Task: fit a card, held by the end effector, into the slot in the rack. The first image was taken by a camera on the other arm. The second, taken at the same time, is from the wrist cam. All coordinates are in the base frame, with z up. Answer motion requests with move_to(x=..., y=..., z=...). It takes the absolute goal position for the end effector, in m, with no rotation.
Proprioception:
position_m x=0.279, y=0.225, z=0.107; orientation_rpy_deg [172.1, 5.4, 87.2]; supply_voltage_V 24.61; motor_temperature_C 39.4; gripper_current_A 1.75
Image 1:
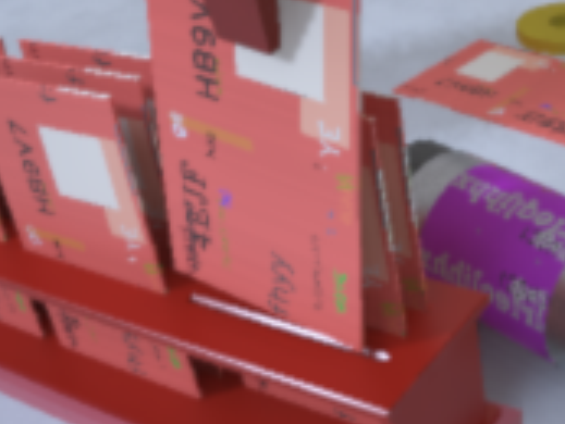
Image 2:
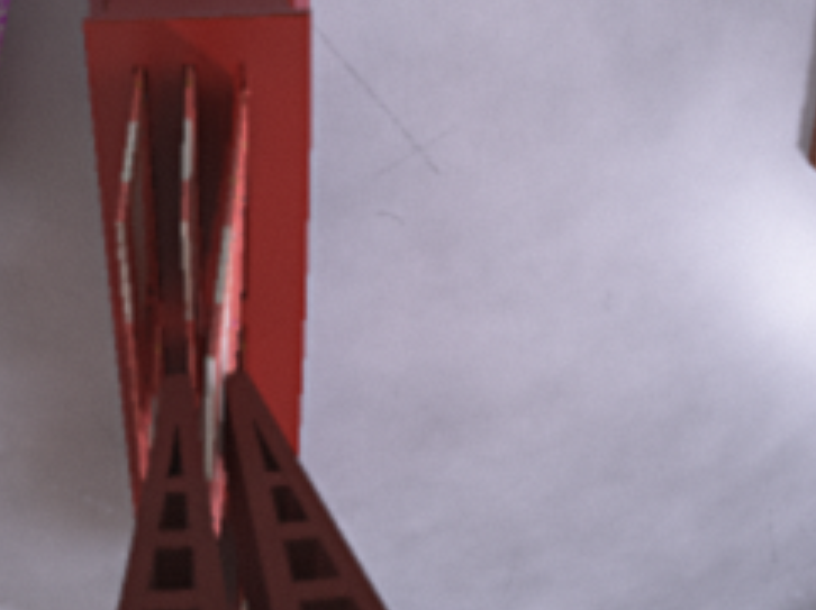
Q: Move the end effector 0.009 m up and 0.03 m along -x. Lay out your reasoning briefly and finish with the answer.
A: Now at x=0.279, y=0.225, z=0.107
Move by x=-0.030, y=0.000, z=0.009
x: 0.279 - 0.030 = 0.249
y: 0.225 + 0.000 = 0.225
z: 0.107 + 0.009 = 0.116
=> move_to(x=0.249, y=0.225, z=0.116)

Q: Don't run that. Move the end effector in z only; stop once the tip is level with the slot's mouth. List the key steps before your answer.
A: Now at x=0.279, y=0.225, z=0.107
Move by x=0.000, y=0.000, z=-0.004
x: 0.279 + 0.000 = 0.279
y: 0.225 + 0.000 = 0.225
z: 0.107 - 0.004 = 0.103
=> move_to(x=0.279, y=0.225, z=0.103)
